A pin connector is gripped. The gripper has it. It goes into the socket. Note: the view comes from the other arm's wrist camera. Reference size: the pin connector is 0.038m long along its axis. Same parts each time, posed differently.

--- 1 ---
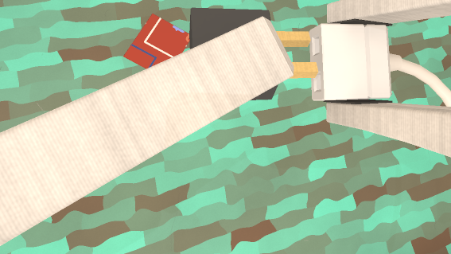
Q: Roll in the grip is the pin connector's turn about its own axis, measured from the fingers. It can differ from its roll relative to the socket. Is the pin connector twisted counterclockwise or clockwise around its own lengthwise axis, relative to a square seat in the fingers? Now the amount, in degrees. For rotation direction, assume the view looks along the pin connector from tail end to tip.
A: counterclockwise, 27.5 deg
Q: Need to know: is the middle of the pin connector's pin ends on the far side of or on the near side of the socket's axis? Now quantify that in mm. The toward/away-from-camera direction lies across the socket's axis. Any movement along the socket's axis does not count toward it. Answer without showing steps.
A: near side, 1.0 mm
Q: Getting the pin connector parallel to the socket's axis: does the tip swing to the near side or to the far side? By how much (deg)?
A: near side, 0.9 deg
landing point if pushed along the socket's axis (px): (317, 54)
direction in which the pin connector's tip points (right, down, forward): [0.96, -0.01, 0.26]

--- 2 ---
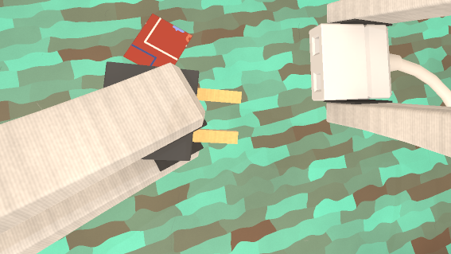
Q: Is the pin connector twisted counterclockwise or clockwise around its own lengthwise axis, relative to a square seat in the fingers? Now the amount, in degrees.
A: clockwise, 24.7 deg
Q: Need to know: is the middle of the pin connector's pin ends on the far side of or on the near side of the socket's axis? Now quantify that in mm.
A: near side, 0.9 mm
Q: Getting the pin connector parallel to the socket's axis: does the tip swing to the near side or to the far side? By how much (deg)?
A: near side, 2.8 deg
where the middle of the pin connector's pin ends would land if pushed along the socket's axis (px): (318, 113)
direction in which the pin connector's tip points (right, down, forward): [0.95, 0.10, 0.29]

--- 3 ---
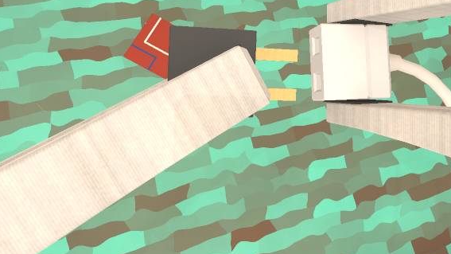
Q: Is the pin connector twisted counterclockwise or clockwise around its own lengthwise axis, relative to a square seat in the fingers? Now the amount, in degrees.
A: clockwise, 0.2 deg
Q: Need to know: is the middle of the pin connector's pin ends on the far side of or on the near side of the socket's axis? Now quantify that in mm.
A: near side, 3.6 mm
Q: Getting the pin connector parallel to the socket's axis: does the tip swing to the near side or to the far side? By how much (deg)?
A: far side, 2.7 deg
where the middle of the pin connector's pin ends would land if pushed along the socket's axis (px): (320, 74)
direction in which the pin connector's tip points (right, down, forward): [0.98, 0.04, 0.20]

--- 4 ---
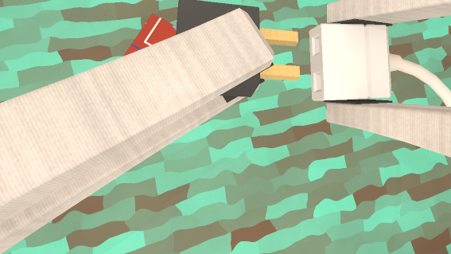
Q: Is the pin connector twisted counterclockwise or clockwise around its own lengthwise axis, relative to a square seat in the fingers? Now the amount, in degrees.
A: counterclockwise, 0.1 deg
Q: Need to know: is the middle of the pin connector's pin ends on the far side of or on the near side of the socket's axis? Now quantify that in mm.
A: near side, 0.3 mm
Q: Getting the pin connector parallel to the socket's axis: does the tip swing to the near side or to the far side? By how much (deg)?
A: far side, 0.4 deg
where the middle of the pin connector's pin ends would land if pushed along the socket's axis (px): (316, 55)
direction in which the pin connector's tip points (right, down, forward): [0.97, 0.07, 0.24]

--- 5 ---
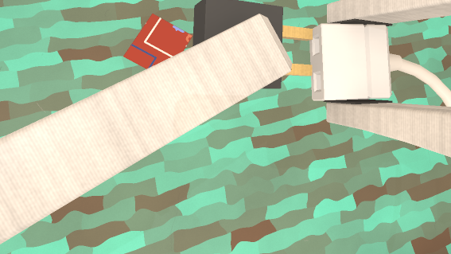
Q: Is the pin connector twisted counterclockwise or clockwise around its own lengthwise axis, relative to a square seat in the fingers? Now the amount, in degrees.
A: counterclockwise, 0.7 deg
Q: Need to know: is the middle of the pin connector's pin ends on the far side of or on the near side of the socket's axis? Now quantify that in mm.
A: far side, 3.9 mm
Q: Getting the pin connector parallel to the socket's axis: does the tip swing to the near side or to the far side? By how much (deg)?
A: near side, 12.4 deg
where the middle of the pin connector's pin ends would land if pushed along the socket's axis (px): (312, 52)
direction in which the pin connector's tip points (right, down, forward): [0.89, 0.06, 0.45]

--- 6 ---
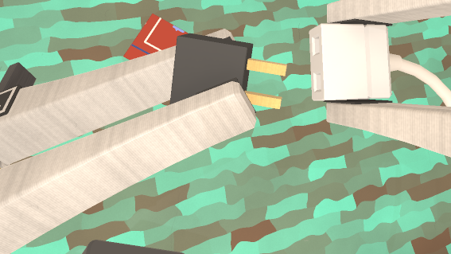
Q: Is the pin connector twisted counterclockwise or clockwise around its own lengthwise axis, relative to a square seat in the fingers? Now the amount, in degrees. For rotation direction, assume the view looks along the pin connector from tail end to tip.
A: counterclockwise, 28.2 deg
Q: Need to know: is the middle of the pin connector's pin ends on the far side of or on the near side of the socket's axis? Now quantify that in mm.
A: far side, 12.6 mm
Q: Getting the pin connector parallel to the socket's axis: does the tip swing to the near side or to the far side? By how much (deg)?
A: far side, 18.2 deg
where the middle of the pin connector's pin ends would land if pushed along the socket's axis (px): (304, 86)
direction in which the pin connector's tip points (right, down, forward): [0.98, 0.17, -0.07]

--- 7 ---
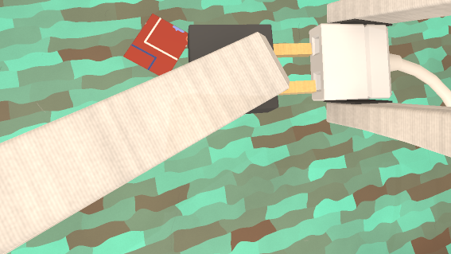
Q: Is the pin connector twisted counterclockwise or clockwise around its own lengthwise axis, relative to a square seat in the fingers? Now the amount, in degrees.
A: 0.0 deg
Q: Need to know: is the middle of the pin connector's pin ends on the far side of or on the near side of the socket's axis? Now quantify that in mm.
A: near side, 2.5 mm
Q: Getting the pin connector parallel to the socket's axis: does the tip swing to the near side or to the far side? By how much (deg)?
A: near side, 0.5 deg
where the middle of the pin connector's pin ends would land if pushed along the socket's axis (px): (319, 68)
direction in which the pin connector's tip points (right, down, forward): [0.97, -0.04, 0.26]
